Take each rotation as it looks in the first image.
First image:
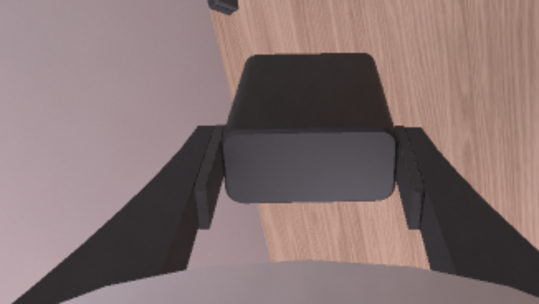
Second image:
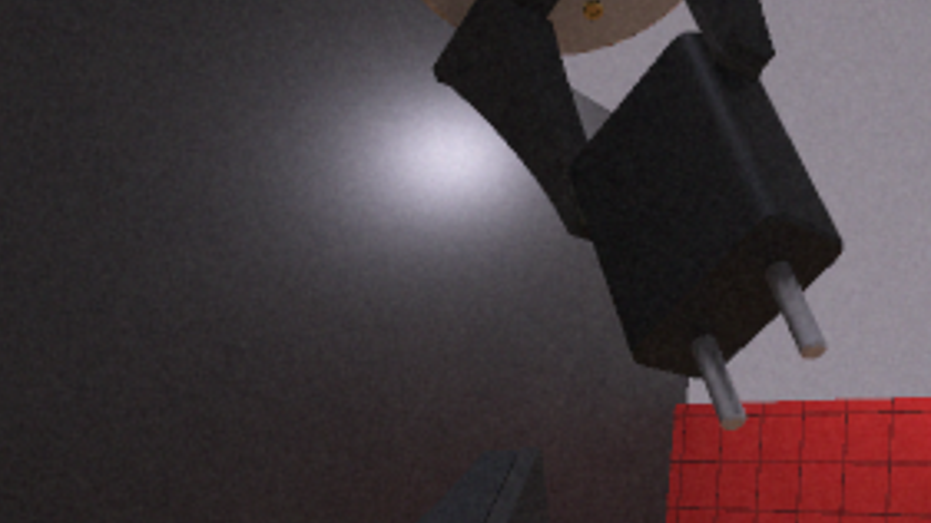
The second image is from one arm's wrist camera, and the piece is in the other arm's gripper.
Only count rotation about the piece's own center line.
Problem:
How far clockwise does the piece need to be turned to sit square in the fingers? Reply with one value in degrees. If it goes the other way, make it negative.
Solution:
2
